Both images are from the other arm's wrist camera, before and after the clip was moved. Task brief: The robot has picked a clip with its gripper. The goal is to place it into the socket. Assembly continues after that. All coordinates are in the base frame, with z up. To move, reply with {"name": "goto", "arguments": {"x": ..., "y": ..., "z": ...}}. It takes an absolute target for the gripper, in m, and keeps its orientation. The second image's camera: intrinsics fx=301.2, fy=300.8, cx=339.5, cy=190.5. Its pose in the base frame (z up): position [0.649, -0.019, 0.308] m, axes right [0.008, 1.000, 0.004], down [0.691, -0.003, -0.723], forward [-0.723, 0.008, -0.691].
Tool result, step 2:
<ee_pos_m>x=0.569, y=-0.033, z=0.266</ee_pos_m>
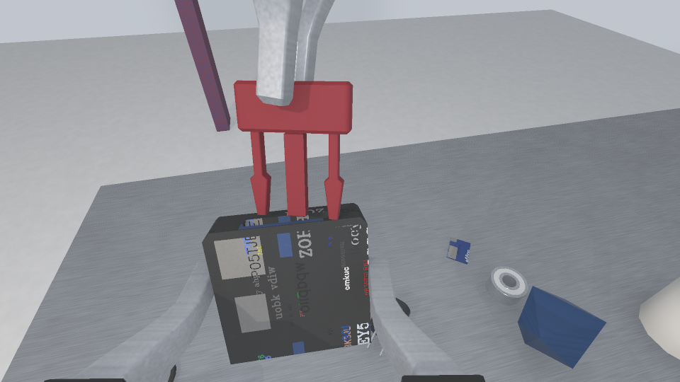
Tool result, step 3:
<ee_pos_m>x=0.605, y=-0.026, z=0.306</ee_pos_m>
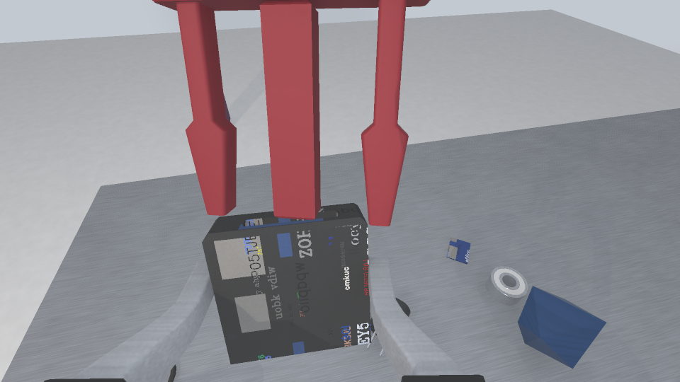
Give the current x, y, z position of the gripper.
x=0.605, y=-0.026, z=0.306
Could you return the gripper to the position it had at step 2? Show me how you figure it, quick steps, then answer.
Now at x=0.605, y=-0.026, z=0.306
Move by x=-0.036, y=-0.007, z=-0.040
x: 0.605 - 0.036 = 0.569
y: -0.026 - 0.007 = -0.033
z: 0.306 - 0.040 = 0.266
Answer: {"name": "goto", "arguments": {"x": 0.569, "y": -0.033, "z": 0.266}}
